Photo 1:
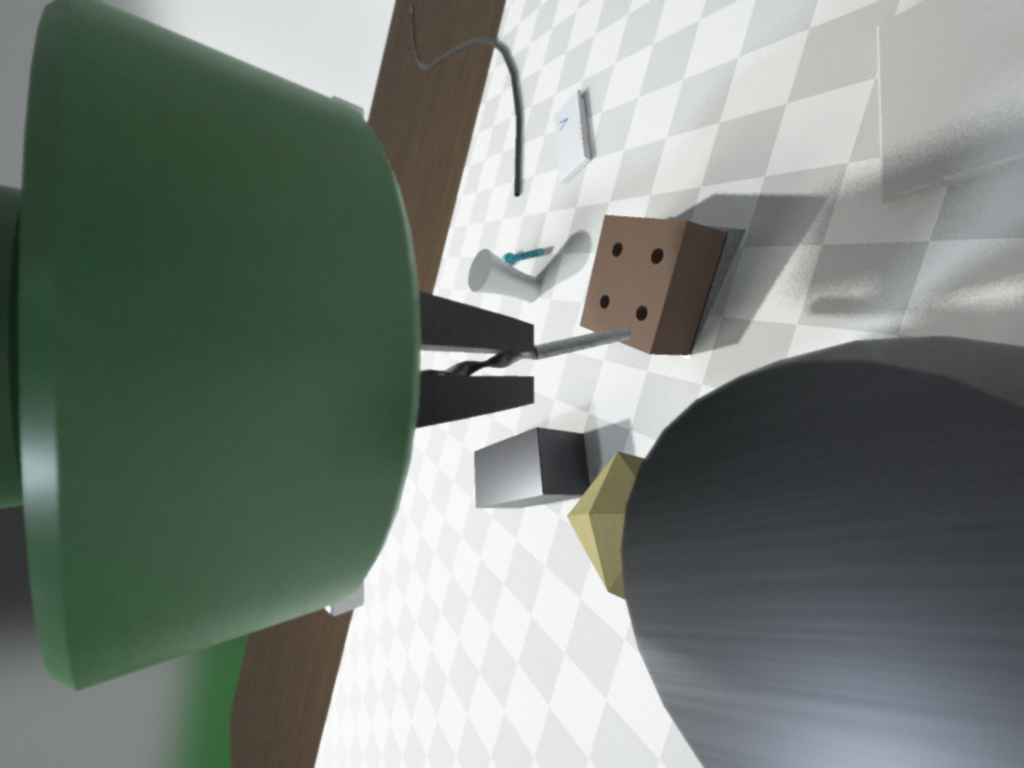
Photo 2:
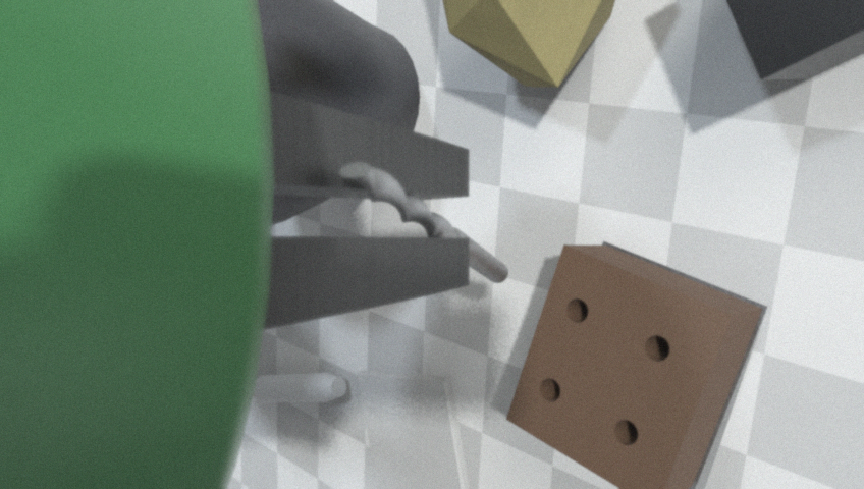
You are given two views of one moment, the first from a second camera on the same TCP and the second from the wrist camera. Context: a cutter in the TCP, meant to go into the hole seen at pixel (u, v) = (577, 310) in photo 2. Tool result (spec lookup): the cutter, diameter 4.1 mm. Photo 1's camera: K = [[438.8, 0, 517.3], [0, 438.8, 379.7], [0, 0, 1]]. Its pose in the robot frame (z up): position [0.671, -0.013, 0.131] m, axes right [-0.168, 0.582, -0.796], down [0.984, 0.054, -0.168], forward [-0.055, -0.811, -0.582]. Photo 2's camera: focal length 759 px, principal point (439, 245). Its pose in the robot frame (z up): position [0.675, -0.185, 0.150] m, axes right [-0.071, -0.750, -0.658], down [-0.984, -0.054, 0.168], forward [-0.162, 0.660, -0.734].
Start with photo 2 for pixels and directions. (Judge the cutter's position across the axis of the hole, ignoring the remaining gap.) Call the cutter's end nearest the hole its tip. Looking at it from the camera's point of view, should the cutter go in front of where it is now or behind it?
front
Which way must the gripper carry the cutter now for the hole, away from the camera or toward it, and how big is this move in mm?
Toward the camera, 7.8 mm.
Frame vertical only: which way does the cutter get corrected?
Toward the bottom
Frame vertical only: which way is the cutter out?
Toward the top
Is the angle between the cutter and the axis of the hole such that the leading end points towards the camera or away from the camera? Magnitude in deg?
away, 19°
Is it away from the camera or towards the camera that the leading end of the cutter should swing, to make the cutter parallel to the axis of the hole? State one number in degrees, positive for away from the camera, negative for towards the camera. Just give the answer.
-19
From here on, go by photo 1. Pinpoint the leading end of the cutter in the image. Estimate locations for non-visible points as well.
(627, 332)
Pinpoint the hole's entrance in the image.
(641, 313)
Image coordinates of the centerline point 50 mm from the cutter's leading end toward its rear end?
(456, 370)
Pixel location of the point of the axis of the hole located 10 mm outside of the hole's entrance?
(619, 310)
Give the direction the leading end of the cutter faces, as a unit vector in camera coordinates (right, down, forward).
[0.94, -0.22, 0.24]
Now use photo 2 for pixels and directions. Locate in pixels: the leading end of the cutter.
(498, 273)
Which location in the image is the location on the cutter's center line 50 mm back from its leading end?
(399, 201)
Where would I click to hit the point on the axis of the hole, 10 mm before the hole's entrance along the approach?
(552, 313)
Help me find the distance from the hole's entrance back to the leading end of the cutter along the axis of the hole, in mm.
15.6 mm
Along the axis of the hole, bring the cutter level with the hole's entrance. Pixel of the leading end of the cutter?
(540, 271)
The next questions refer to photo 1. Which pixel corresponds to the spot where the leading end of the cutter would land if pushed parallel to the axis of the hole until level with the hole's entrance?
(664, 335)
